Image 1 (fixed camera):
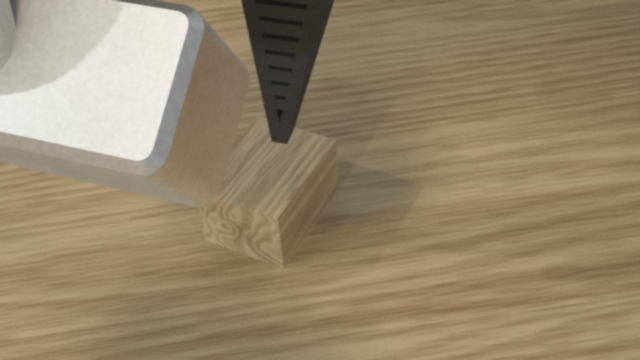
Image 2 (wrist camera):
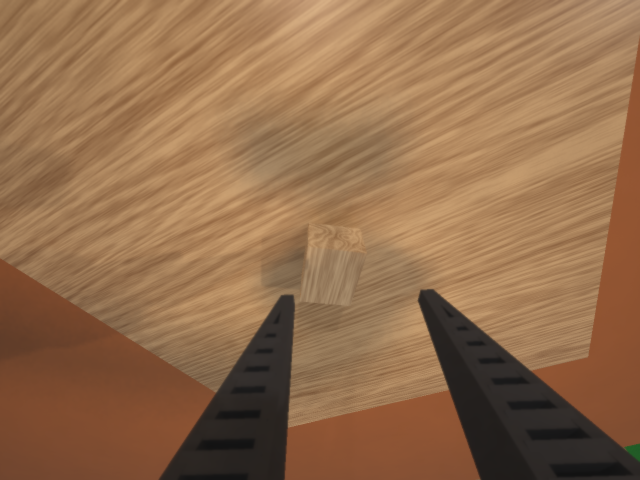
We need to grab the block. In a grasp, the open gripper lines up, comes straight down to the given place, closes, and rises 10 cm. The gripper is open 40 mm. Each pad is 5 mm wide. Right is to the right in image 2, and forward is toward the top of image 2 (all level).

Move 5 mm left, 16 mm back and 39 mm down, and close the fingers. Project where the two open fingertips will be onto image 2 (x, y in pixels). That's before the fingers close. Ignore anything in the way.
[292, 261] and [374, 258]

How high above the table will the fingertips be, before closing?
15 mm

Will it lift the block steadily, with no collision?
Yes.

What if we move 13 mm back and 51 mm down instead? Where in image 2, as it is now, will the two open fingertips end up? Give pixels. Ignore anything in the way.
[302, 241] and [379, 238]

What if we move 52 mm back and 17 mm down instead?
[302, 344] and [383, 342]

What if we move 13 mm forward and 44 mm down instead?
[299, 203] and [391, 200]

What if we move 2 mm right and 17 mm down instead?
[301, 265] and [407, 261]
